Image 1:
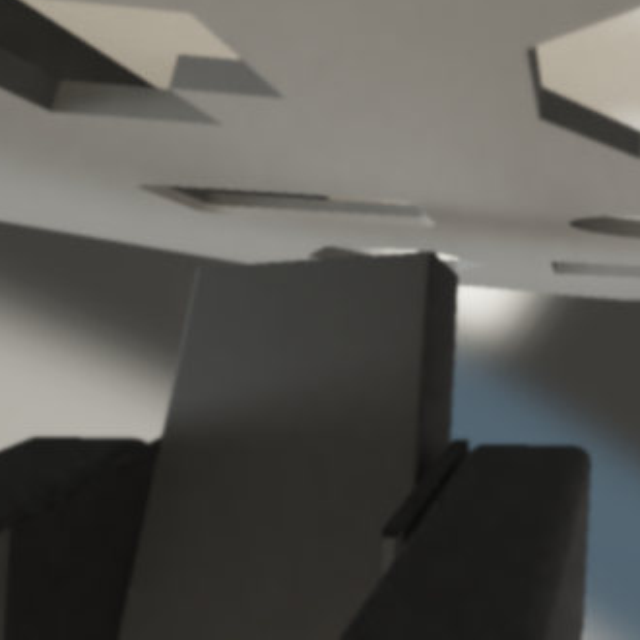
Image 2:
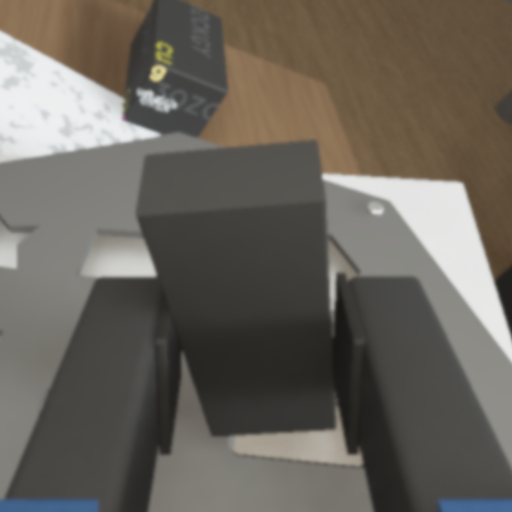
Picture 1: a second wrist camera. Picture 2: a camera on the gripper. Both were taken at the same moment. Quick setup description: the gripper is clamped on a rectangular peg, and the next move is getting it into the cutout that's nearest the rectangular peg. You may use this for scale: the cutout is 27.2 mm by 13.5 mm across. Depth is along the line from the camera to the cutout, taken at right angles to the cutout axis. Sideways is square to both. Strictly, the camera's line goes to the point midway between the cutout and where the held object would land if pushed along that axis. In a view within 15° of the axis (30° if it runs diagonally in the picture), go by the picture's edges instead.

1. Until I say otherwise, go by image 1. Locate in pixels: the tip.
(338, 272)
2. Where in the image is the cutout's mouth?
(301, 207)
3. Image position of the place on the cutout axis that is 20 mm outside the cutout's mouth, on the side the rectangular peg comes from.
(267, 377)
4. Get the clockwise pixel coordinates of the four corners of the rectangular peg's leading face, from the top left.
(194, 267), (433, 250), (460, 277), (253, 293)
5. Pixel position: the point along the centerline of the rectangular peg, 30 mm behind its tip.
(302, 557)
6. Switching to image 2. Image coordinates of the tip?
(272, 404)
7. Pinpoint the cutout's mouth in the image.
(298, 425)
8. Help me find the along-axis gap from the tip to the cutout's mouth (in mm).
8 mm
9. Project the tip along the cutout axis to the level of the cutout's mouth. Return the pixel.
(271, 426)
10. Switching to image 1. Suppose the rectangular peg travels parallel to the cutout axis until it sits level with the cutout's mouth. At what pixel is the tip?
(350, 209)
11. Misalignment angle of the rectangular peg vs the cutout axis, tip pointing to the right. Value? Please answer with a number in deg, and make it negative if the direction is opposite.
-2
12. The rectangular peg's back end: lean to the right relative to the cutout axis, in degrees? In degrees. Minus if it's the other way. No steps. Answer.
2
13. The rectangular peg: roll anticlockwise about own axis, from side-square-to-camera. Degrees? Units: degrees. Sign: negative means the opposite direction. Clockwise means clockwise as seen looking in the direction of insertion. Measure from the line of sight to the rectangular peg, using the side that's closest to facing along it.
24
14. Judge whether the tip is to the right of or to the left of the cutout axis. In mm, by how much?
Right, 5 mm
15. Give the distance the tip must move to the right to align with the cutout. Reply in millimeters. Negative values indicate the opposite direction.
-5
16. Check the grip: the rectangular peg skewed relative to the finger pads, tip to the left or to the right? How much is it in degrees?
Left, 7°
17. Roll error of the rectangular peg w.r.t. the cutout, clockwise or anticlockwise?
Anticlockwise
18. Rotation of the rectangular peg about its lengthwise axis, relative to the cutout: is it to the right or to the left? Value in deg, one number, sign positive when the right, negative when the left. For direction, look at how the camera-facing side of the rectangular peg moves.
-6
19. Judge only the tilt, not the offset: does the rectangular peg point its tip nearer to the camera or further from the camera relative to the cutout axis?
Further
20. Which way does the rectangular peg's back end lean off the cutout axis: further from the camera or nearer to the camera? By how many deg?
Nearer, 10°
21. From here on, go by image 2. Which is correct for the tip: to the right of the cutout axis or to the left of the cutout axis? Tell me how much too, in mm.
Left, 6 mm
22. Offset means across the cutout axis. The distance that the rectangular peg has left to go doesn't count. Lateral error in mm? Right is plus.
-6 mm
